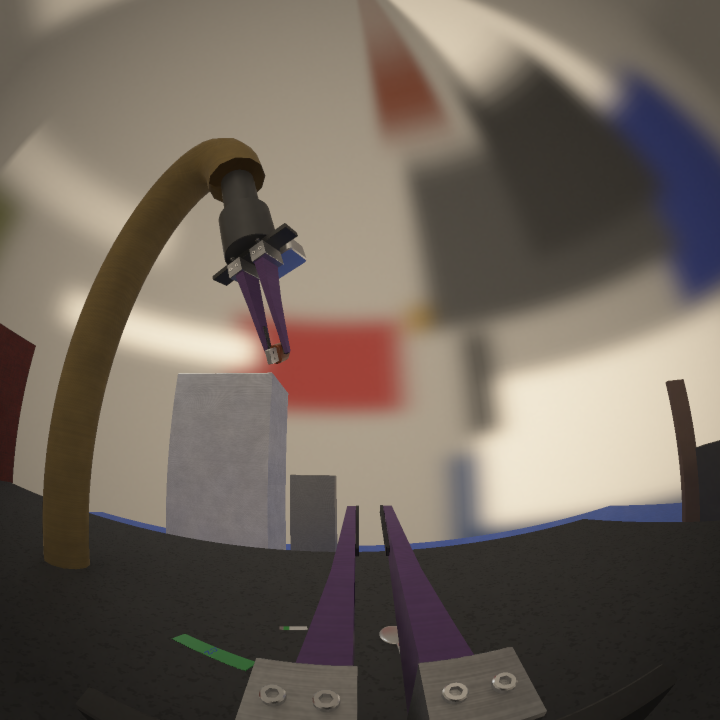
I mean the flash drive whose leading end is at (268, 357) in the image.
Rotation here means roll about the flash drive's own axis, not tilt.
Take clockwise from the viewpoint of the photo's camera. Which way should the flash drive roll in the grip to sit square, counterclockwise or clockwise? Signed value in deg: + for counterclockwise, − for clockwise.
17
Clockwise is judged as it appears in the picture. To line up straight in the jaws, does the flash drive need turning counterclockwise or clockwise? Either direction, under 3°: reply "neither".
Counterclockwise
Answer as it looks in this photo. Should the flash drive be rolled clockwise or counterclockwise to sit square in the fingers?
Counterclockwise
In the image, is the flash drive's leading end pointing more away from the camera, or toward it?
Toward
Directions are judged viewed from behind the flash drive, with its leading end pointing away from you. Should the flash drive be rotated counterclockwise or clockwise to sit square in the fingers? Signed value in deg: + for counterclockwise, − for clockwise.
-17
